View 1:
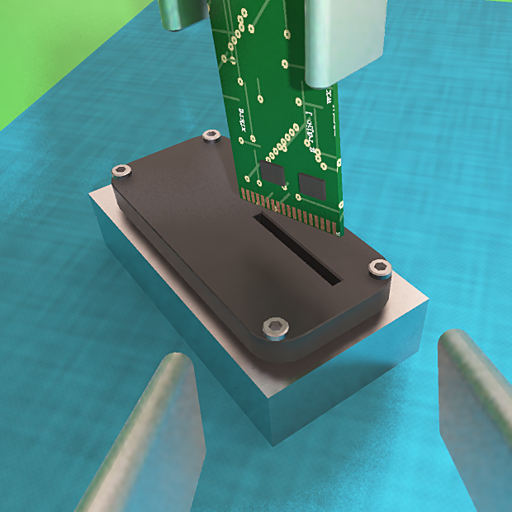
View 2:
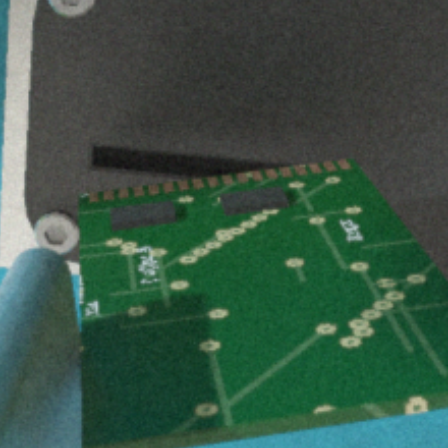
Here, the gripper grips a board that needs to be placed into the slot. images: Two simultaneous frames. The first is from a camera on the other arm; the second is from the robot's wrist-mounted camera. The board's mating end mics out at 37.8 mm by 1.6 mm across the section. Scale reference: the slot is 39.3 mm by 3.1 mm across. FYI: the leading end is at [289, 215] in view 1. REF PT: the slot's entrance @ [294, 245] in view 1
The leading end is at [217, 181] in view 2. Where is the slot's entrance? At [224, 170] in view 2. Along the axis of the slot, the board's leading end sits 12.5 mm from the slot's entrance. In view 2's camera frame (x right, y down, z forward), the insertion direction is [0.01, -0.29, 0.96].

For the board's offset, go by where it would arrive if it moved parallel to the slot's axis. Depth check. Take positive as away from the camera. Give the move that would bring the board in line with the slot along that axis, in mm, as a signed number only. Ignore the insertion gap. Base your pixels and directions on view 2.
+2.1
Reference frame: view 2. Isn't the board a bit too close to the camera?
Yes
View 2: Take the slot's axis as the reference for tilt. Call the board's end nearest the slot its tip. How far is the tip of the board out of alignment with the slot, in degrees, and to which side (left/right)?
8.2 degrees, left
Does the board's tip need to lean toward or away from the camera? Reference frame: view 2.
It needs to lean away from the camera.
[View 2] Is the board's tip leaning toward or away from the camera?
It's leaning toward the camera.
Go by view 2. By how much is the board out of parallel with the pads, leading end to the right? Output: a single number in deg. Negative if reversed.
-7.9
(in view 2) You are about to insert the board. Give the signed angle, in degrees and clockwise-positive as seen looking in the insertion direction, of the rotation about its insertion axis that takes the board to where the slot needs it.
+11.3°
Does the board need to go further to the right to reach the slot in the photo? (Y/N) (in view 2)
Y
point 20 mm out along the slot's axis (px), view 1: [292, 188]
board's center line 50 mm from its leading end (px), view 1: [267, 20]
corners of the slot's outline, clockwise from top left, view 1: [252, 215], [260, 211], [341, 279], [332, 284]
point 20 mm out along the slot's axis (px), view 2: [222, 213]
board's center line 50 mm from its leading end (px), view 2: [282, 352]
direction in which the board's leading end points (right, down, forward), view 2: [-0.13, -0.33, 0.94]
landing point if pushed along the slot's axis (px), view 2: [219, 156]
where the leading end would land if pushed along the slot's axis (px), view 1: [290, 250]
